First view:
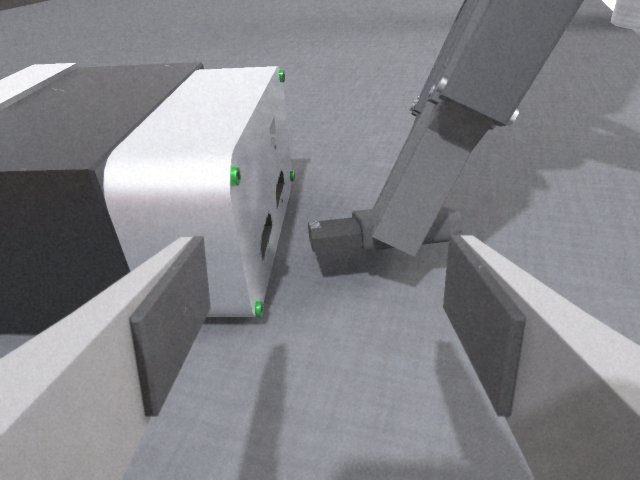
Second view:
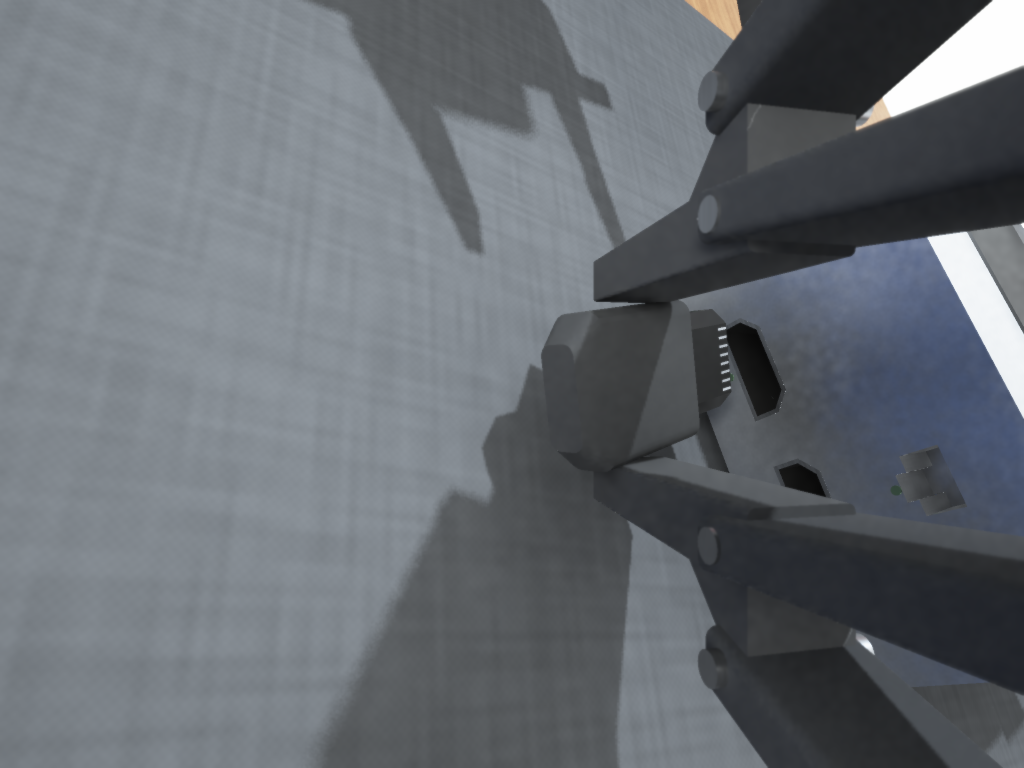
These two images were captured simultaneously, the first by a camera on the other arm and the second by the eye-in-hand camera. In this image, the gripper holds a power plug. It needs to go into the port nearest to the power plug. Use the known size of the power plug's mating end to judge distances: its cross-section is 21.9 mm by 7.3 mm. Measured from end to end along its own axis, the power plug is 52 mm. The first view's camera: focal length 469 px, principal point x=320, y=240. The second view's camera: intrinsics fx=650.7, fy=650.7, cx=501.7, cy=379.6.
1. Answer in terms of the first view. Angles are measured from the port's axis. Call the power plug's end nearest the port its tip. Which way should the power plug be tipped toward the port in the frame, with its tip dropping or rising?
rising
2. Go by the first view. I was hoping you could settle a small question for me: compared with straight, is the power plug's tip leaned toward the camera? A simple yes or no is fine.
Yes
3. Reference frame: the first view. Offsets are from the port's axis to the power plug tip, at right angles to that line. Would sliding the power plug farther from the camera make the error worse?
No
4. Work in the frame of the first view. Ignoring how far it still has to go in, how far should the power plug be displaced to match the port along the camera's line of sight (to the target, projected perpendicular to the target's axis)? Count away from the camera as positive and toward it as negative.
+1.5 mm
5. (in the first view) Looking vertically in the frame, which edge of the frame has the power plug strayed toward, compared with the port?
The bottom edge
